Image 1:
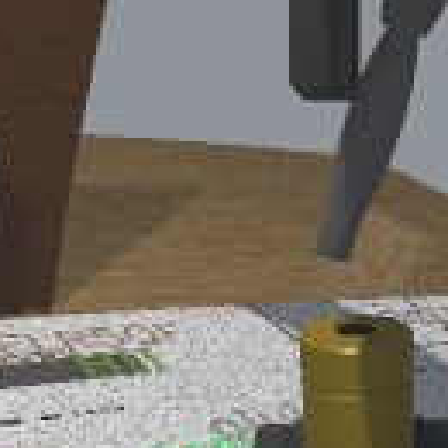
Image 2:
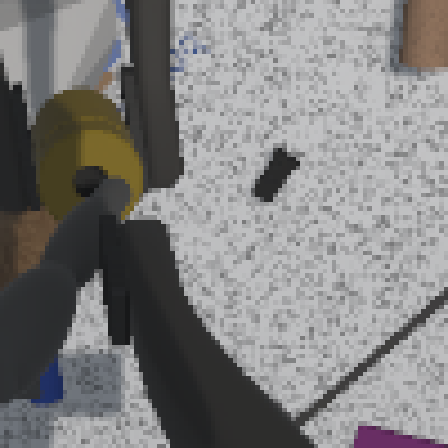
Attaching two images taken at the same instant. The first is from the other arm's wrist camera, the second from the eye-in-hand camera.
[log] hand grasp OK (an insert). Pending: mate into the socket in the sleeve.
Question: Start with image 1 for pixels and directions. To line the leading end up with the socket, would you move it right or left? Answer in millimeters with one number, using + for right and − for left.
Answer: 3
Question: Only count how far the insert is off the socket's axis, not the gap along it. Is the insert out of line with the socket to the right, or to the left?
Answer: left
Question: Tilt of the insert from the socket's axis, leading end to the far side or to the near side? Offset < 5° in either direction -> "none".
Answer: none
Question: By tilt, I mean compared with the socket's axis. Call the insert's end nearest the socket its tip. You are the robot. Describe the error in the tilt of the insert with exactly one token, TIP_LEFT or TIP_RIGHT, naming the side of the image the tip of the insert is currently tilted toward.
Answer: TIP_LEFT
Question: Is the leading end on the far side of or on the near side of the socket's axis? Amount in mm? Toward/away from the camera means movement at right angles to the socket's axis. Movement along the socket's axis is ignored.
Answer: 2 mm to the near side
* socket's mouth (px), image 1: (355, 330)
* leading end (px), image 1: (332, 255)
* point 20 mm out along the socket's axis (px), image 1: (350, 175)
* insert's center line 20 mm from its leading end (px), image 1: (381, 99)
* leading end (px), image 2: (115, 192)
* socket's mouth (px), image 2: (91, 182)
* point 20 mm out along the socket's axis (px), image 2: (104, 236)
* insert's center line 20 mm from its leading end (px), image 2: (74, 253)
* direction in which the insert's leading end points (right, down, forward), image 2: [0.28, -0.37, 0.88]
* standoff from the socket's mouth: 10 mm
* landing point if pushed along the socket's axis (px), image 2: (107, 166)
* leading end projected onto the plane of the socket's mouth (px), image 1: (335, 335)
